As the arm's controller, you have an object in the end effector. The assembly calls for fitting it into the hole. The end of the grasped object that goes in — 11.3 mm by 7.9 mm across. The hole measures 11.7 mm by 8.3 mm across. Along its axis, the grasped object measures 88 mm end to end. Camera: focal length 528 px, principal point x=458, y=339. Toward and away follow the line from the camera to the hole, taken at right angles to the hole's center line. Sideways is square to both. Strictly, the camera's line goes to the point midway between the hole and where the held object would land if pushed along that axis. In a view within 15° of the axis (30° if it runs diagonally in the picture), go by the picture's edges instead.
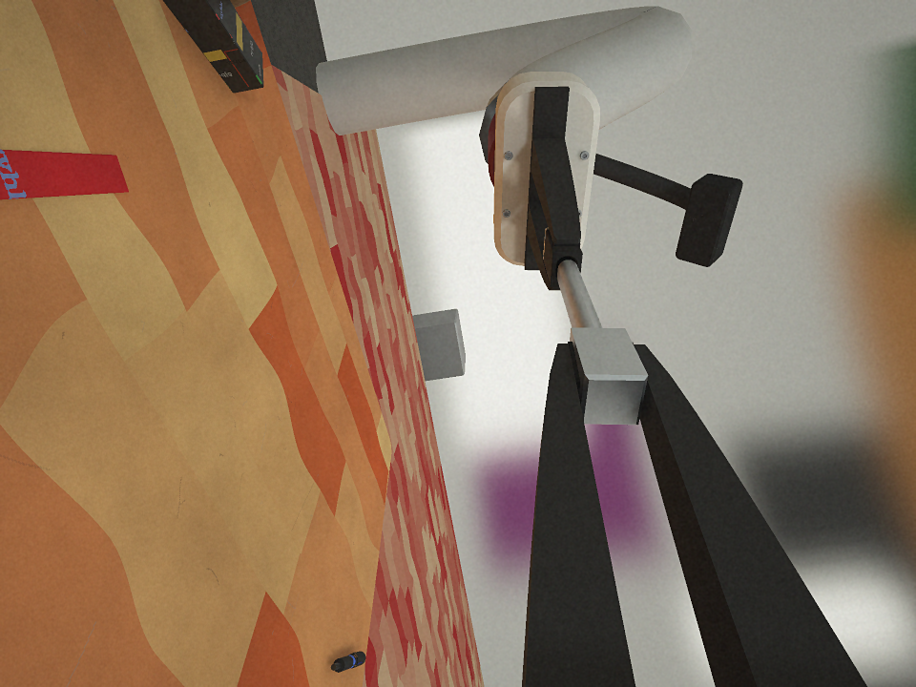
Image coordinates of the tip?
x=567, y=273
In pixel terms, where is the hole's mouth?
x=566, y=270
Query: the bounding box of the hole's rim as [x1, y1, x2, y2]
[555, 256, 576, 283]
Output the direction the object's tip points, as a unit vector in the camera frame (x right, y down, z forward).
[0.04, -0.49, 0.87]
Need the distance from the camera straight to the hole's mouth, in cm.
22.3 cm
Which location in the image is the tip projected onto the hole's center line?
x=567, y=272
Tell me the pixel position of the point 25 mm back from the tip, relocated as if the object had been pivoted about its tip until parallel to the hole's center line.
x=576, y=299
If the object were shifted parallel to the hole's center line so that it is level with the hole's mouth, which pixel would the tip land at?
x=566, y=270
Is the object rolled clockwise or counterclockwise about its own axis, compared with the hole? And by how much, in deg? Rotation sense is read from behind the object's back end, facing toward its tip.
0°
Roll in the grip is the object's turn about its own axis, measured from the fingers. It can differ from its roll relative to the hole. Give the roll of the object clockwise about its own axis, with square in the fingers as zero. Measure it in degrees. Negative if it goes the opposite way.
0
